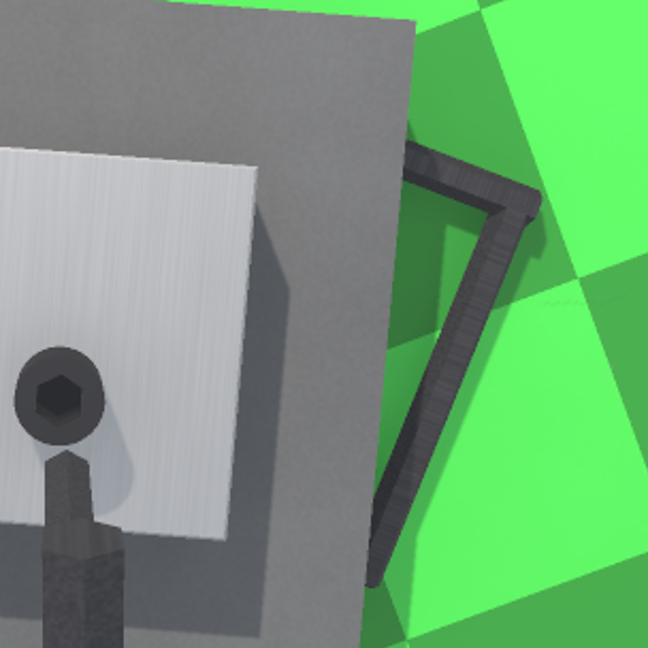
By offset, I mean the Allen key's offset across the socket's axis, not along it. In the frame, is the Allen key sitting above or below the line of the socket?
Below
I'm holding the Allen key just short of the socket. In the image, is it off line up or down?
down
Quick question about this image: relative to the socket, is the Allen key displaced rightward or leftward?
It's displaced rightward.
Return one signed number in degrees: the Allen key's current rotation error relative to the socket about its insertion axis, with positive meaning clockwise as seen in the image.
-5
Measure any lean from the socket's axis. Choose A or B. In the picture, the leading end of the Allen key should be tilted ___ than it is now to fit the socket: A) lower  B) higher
A
